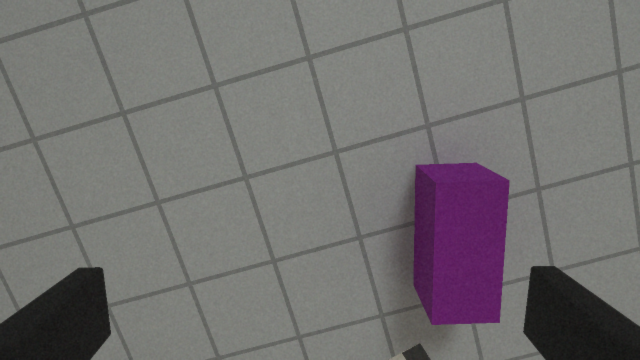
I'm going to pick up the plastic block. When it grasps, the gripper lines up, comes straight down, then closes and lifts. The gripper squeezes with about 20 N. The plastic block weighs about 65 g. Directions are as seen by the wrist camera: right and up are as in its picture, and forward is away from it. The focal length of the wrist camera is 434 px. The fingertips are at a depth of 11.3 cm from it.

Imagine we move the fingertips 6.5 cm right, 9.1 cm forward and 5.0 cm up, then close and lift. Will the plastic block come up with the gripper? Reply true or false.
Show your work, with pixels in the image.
Open fingertips: (341, 140) and (573, 139)
Their height above the table: 0.6 cm
Way in: clear.
Between the pads: nothing. They close 0.2 cm to the side of it.
Answer: false
